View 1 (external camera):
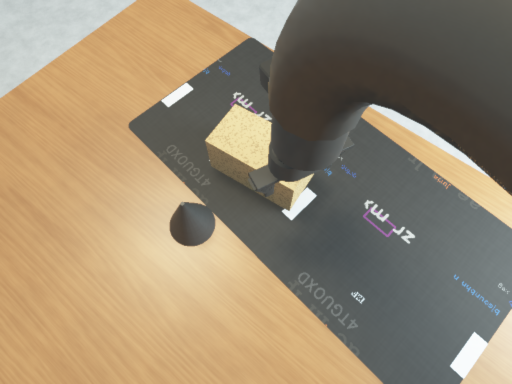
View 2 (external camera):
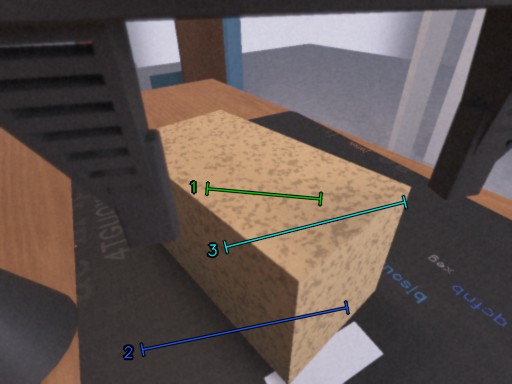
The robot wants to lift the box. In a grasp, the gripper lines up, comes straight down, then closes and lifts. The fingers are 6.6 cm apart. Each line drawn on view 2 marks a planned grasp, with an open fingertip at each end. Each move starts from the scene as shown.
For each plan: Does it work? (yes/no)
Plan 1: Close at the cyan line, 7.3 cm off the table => no
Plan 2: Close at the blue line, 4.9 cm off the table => no
